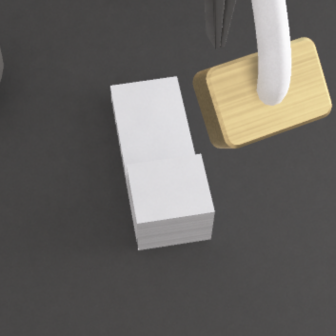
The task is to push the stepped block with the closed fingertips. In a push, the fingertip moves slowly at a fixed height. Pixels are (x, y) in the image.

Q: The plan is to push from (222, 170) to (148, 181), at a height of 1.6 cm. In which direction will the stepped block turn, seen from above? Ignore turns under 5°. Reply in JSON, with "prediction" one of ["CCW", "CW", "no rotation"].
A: {"prediction": "CW"}
